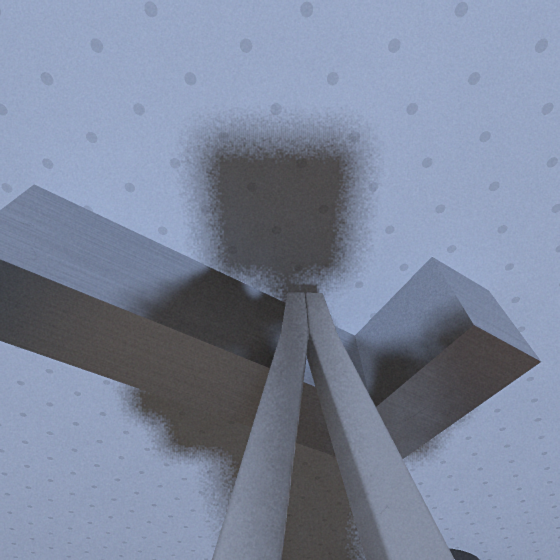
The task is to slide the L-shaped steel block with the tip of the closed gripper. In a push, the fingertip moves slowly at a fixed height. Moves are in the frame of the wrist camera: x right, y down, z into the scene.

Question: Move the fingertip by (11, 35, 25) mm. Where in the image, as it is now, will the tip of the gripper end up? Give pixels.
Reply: (332, 399)

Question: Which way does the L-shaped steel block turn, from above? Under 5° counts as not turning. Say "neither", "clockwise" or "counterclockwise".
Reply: clockwise
